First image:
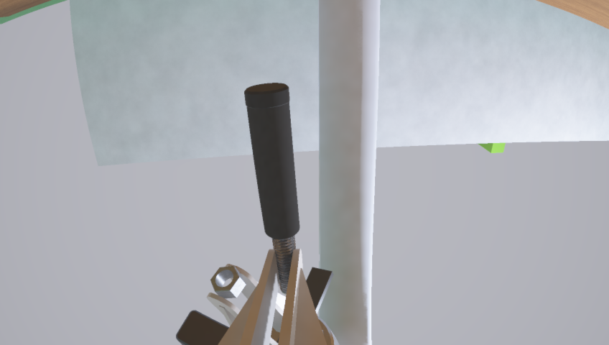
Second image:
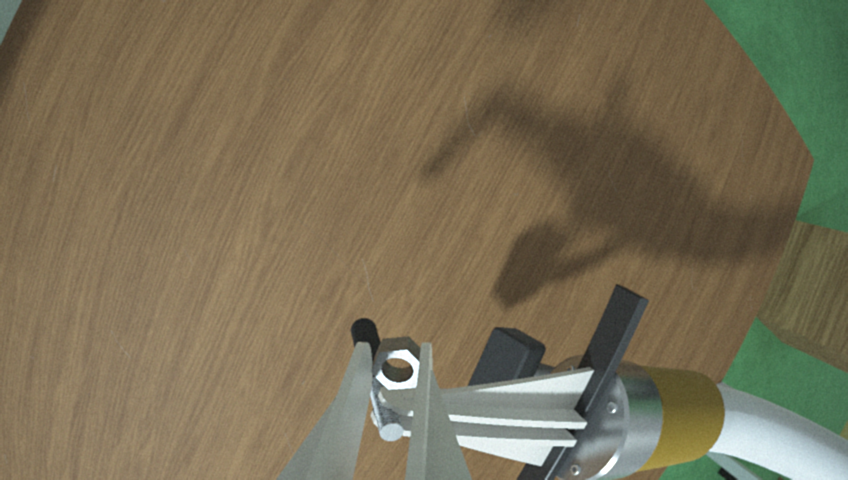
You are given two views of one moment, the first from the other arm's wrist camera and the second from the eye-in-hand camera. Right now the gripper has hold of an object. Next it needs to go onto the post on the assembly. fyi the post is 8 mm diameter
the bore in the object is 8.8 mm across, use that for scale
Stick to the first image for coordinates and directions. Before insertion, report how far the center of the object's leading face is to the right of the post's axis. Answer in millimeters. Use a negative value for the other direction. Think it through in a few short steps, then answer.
Leading end at (224, 278), post at (290, 288)
Gap along the axis ≈ 3.9 mm
Pushed straight on, it lands at (222, 272)
Its miss has a component of 62.4 px to the left
Scale that way ≈ 2.44 px/mm
Offset = 62.4 / 2.44 = 25.6 mm
So: -25.6
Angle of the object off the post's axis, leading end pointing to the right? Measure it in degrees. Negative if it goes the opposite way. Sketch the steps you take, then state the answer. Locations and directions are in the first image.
Leading end at (224, 278)
10 mm back along its center line: (234, 289)
If it were straight, that would be at (229, 293)
The difference has a component of 5.9 px to the right
At about 2.17 px/mm, that's 5.9 / 2.17 = 2.7 mm
Its rear end leans asin(2.7 / 10) = 16° that way, so its leading end points to the left
So: -16
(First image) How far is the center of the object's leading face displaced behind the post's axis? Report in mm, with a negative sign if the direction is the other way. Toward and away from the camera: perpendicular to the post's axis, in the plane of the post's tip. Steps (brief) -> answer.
The first image: leading end at (224, 278), post at (290, 288)
The second image: leading end at (400, 355), post at (391, 432)
Let g be the gap along the axis, d the offset away from the first image's camera, and s the offset to the right in the first image
s ≈ -25.5 mm
In the first image it looks -7.3 mm out along the axis: 0.68 g - 0.73 d - 0.11 s = -7.3
In the second image it looks 8.0 mm across the axis (right is positive): -0.65 d - 0.76 s = 8.0
Solving: g = 3.9 mm, d = 17.5 mm
So: +17.5
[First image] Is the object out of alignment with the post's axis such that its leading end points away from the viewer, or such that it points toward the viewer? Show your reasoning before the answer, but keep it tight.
Leading end at (224, 278)
10 mm back along its center line: (234, 289)
If it were straight, that would be at (229, 293)
The difference has a component of 2.3 px away from the viewer
At about 1.57 px/mm, that's 2.3 / 1.57 = 1.5 mm
Its rear end leans asin(1.5 / 10) = 9° that way, so its leading end points toward the viewer
So: toward
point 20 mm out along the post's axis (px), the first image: (294, 318)
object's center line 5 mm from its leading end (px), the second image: (398, 366)
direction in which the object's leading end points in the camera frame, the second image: [0.05, -0.37, 0.93]
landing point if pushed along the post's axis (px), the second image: (397, 349)
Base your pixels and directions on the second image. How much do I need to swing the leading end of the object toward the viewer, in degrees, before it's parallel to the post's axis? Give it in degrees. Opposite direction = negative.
-3
